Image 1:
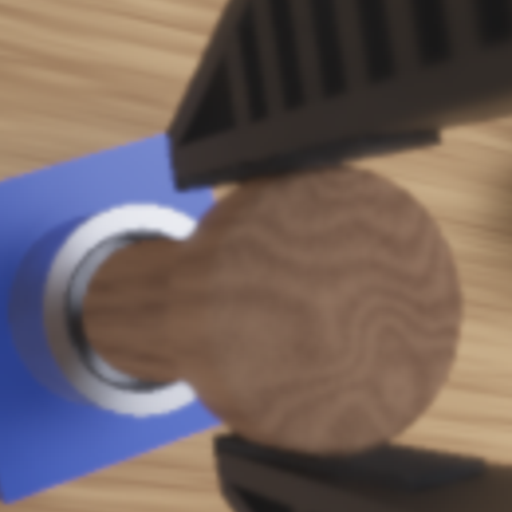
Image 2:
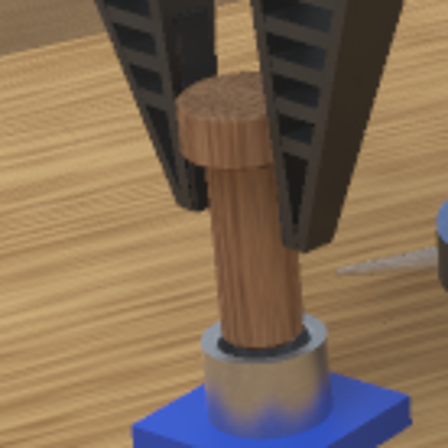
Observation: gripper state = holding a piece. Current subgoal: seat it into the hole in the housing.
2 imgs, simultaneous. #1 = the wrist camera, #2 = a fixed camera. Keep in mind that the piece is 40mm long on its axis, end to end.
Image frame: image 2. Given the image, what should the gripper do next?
It's lined up and straight, so slide it straight in.

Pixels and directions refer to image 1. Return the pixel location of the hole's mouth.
(143, 310)

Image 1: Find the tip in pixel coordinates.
(144, 310)

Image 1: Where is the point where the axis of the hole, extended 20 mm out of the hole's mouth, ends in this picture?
(227, 310)

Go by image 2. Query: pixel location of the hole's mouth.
(263, 336)

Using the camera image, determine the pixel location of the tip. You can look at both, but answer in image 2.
(263, 335)

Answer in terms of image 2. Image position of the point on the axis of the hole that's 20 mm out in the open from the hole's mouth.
(252, 218)

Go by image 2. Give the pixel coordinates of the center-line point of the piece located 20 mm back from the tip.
(253, 217)

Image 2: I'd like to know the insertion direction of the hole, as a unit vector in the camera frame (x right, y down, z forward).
[0.11, 0.86, 0.50]

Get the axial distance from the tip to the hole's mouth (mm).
0.2

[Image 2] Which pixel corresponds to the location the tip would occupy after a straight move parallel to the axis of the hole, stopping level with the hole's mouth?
(263, 336)

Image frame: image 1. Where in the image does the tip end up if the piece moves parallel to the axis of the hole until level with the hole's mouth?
(143, 310)
